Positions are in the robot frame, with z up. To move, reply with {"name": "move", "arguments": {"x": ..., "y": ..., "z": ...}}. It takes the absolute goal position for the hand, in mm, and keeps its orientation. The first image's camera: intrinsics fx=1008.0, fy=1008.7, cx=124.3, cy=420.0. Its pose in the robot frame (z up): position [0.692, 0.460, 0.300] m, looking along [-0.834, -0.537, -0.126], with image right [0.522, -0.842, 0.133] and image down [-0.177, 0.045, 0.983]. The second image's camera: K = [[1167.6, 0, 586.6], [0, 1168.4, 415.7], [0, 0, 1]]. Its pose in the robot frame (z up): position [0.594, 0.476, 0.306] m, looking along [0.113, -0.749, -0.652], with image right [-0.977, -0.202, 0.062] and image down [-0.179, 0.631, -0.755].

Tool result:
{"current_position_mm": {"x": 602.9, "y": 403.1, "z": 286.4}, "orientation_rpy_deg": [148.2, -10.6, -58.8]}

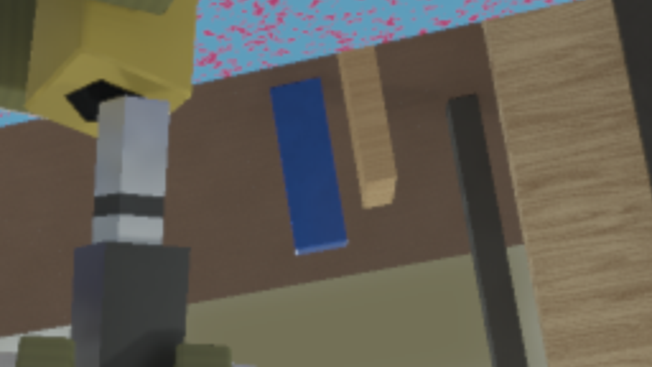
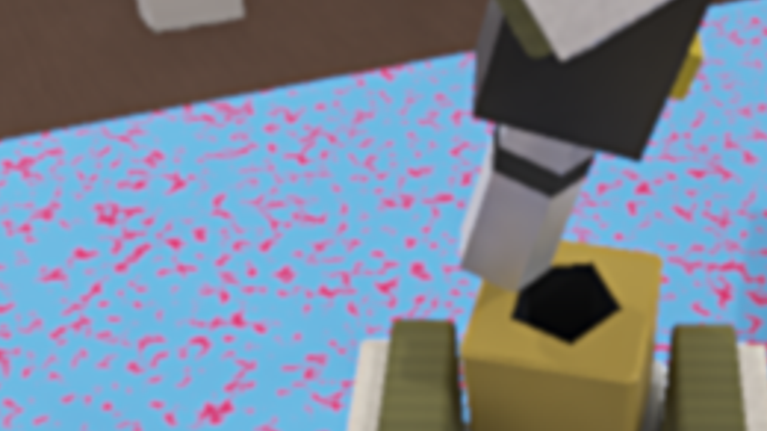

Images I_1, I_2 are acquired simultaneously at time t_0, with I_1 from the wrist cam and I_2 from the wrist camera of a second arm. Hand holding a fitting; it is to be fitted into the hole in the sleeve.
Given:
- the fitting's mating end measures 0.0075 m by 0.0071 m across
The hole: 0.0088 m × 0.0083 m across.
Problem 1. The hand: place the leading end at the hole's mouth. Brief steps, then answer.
Now at {"x": 602.9, "y": 403.1, "z": 286.4}
Move by {"x": -5.3, "y": 0.3, "z": -2.5}
x: 602.9 - 5.3 = 597.6
y: 403.1 + 0.3 = 403.4
z: 286.4 - 2.5 = 283.9
=> {"name": "move", "arguments": {"x": 597.6, "y": 403.4, "z": 283.9}}

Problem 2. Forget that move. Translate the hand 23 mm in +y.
{"name": "move", "arguments": {"x": 602.9, "y": 426.1, "z": 286.4}}
